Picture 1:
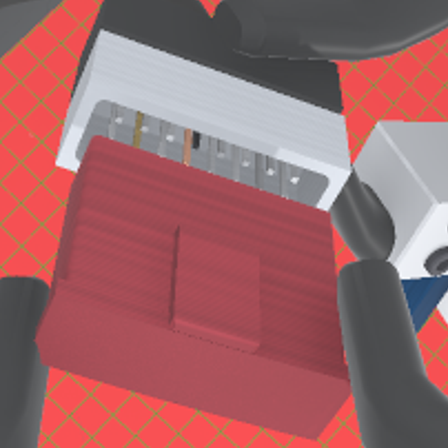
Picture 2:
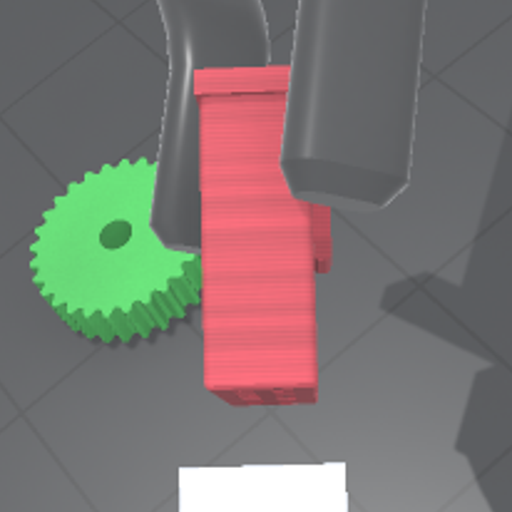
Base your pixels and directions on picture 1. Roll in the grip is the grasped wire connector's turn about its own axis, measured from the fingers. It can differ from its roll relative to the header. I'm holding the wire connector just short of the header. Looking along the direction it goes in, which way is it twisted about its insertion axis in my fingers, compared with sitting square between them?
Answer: Clockwise
